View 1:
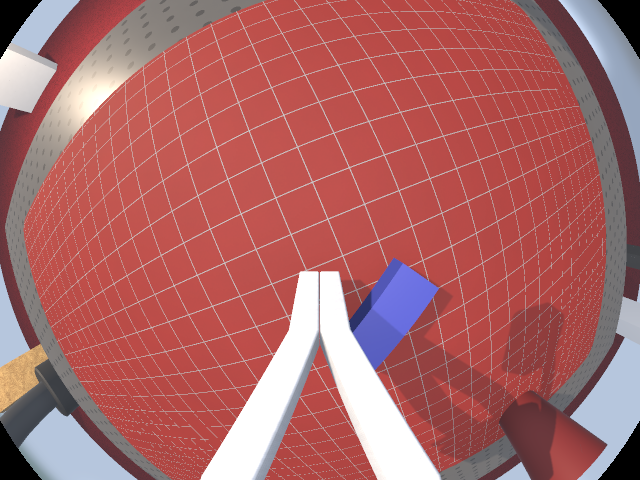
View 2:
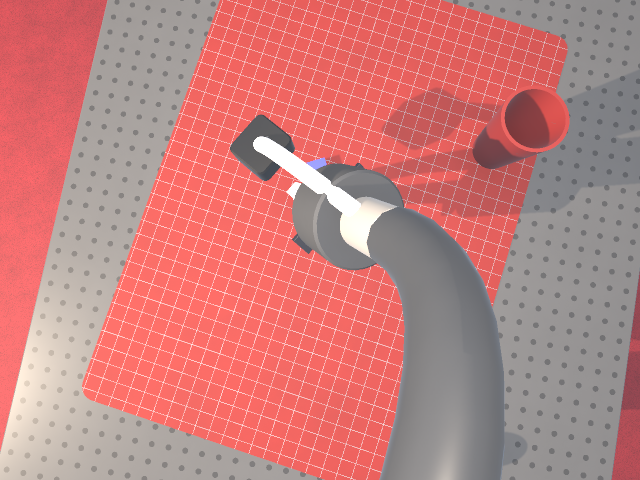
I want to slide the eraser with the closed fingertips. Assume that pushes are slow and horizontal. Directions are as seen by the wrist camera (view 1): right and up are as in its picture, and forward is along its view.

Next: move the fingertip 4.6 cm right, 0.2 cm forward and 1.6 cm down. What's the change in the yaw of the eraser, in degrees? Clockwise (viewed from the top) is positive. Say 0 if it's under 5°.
55

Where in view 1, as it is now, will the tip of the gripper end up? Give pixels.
[422, 312]
